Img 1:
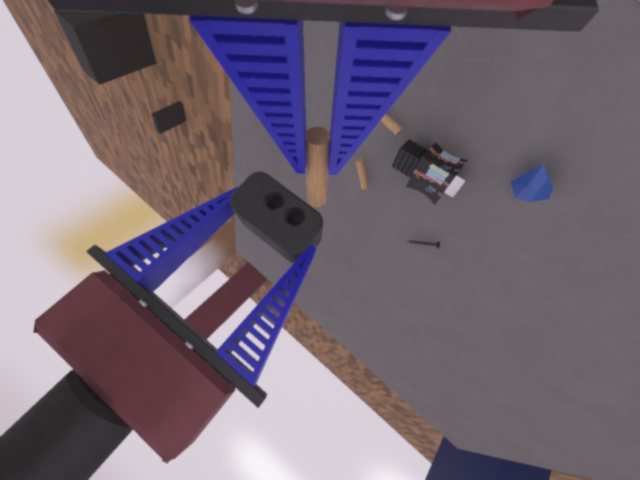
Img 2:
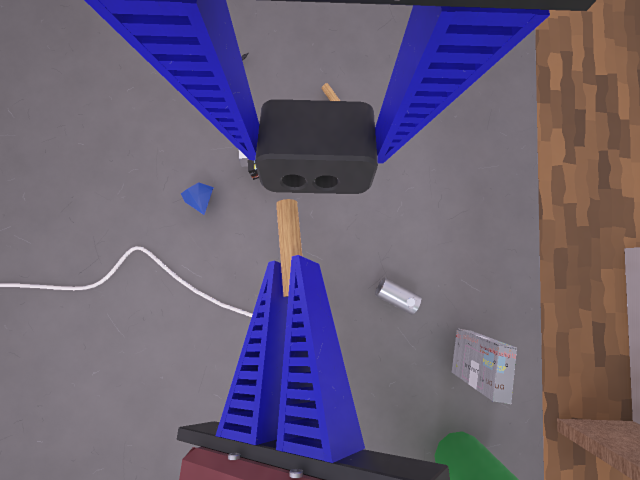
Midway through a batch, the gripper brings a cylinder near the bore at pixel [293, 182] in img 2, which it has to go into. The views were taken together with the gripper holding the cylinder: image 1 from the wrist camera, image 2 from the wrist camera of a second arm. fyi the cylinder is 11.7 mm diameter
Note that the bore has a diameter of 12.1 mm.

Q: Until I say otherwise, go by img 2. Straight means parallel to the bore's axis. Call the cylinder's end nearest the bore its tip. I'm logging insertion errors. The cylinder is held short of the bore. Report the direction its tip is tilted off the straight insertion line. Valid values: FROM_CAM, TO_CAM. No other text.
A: TO_CAM
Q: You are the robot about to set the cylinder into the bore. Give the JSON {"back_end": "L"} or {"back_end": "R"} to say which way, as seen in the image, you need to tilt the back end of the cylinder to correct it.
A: {"back_end": "L"}
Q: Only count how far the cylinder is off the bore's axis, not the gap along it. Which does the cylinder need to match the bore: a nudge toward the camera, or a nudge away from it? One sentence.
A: It needs a nudge toward the camera.
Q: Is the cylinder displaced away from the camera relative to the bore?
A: Yes
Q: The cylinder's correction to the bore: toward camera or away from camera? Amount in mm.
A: Toward camera, 16 mm.
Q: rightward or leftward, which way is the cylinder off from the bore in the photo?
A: leftward
